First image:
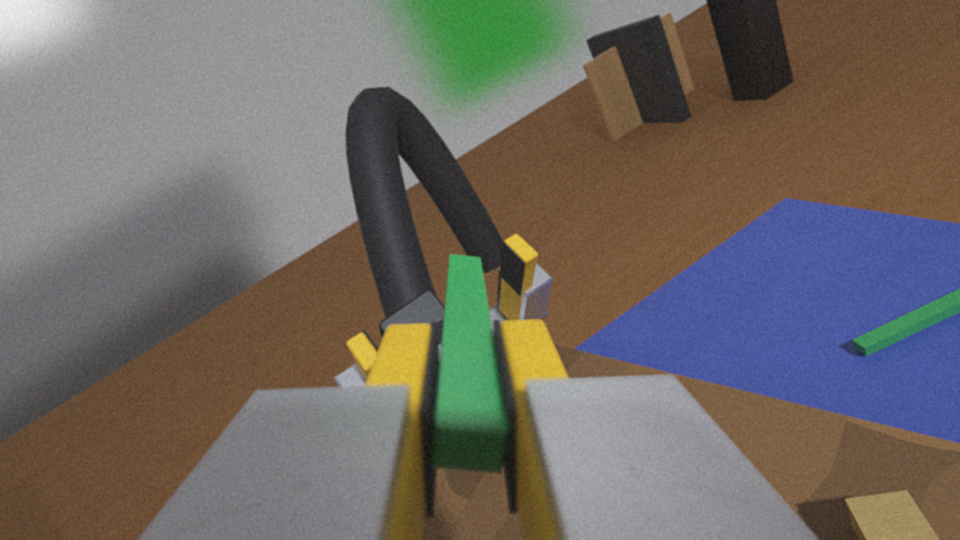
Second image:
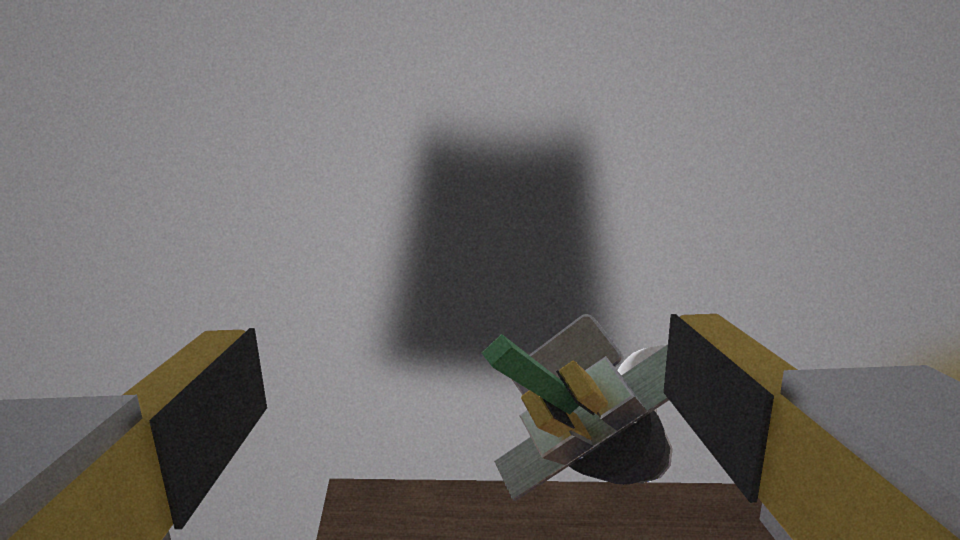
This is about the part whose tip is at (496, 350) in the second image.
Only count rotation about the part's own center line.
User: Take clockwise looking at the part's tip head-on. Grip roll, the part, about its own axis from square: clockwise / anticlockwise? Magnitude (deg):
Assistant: 9° anticlockwise
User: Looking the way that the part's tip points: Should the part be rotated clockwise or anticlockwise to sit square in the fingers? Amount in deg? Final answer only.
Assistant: 9° anticlockwise
